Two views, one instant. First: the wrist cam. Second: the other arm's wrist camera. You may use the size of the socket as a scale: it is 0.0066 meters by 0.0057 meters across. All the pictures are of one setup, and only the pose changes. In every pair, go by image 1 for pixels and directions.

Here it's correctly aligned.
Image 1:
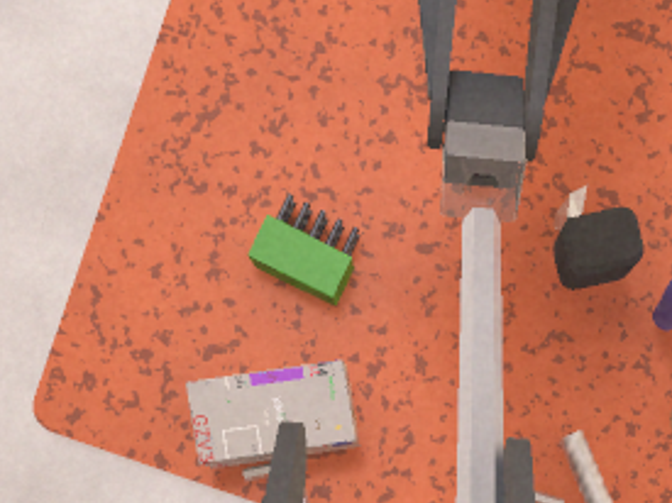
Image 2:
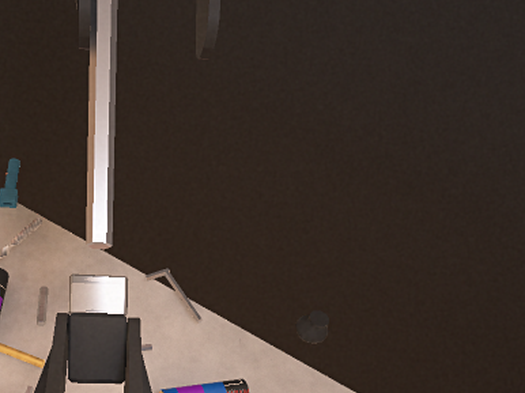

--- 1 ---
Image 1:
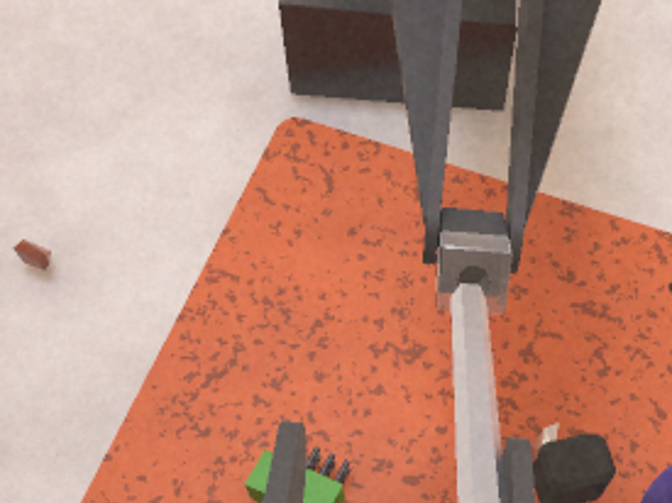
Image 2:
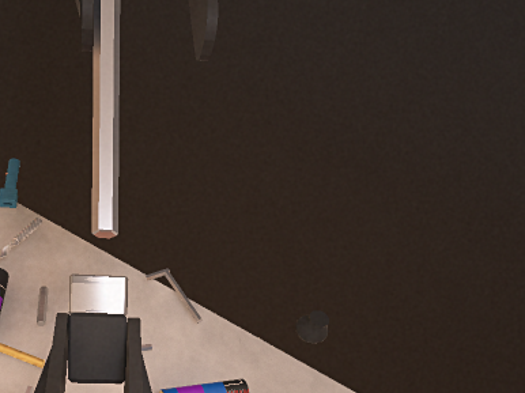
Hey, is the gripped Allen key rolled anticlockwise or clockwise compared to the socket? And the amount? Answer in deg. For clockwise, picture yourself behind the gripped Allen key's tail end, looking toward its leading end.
0°
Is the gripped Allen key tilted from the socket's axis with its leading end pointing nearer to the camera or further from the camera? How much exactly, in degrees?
nearer, 3°
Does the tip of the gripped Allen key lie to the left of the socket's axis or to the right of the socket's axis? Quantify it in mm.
left, 1.1 mm
